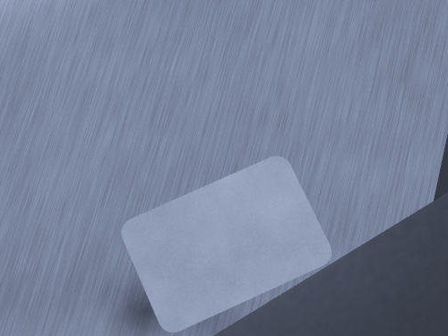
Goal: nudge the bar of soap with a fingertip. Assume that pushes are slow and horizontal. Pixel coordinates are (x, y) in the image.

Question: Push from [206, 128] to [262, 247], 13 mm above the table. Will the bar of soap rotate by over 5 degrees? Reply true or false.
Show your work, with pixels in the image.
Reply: In the image, it goes mostly down.
The center of mass is at [223, 243].
The push's line passes right of the center of mass.
Pushing down, right of the center of mass, turns it clockwise.
Answer: true
